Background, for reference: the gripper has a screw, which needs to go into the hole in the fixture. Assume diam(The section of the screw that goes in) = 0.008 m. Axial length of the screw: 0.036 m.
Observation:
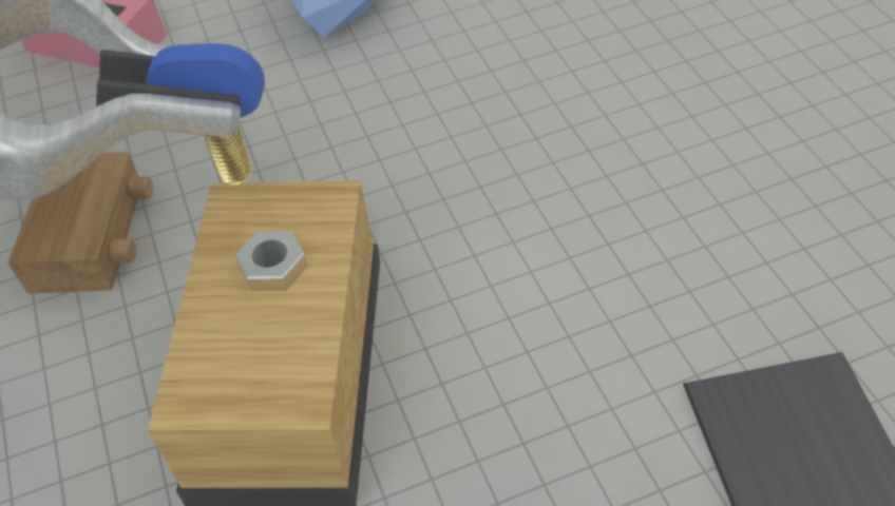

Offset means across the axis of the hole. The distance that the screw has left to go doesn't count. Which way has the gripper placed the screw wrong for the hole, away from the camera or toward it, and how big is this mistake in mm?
Away from the camera, 7.3 mm.

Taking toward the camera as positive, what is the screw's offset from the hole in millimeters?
-7.3 mm

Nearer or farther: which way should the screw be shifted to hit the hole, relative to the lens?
Nearer

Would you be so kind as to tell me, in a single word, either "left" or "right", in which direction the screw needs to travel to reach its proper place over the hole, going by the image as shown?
right
